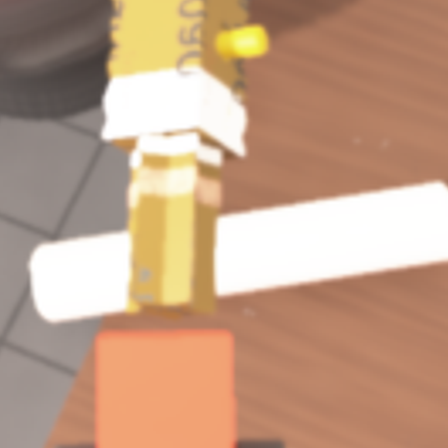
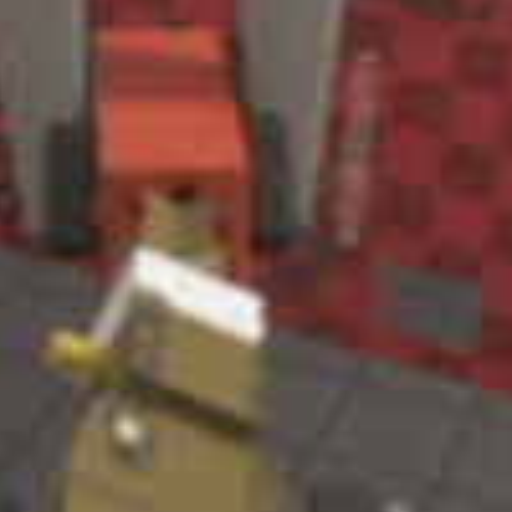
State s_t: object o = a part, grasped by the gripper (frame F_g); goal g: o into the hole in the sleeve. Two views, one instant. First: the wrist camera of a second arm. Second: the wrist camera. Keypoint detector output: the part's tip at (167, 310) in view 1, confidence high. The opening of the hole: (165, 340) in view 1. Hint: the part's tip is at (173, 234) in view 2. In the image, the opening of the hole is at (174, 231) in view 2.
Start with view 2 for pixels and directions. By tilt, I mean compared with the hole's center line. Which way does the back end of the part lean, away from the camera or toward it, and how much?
Away from the camera, 5 degrees.

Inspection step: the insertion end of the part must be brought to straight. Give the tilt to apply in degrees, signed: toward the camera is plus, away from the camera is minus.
-5°

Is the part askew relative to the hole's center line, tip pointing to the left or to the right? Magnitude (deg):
4° right

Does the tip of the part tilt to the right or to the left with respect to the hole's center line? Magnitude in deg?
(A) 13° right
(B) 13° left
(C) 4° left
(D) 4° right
D

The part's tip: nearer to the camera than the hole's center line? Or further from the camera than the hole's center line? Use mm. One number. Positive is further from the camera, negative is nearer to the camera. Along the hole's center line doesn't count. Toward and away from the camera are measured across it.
-1

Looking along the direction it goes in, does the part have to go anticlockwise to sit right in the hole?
Yes

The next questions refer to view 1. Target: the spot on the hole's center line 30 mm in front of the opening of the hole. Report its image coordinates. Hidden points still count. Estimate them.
(161, 66)

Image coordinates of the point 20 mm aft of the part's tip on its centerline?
(175, 131)

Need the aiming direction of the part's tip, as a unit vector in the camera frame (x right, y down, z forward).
[-0.04, 0.93, -0.36]

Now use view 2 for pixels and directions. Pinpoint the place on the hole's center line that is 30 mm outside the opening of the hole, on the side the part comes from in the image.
(190, 363)

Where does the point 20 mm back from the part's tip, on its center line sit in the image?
(170, 340)

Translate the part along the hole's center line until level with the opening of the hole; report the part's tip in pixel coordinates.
(172, 222)

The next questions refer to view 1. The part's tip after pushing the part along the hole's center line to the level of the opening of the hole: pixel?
(167, 339)

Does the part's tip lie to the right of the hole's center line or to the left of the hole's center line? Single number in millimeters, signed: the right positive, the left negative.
0

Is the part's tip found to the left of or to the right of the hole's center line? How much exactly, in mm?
0 mm

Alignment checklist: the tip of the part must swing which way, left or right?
right

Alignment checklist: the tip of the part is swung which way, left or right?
left
